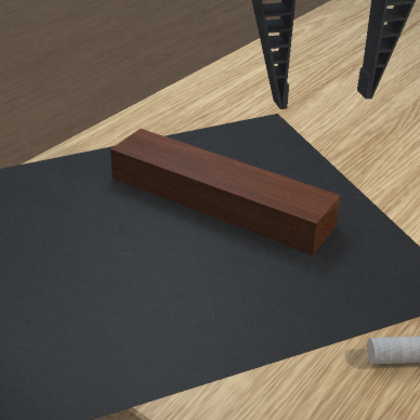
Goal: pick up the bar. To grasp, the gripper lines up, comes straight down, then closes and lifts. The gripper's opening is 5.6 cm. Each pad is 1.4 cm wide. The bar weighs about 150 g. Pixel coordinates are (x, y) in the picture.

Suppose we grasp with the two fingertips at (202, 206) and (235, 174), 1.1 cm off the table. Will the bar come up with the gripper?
Yes.
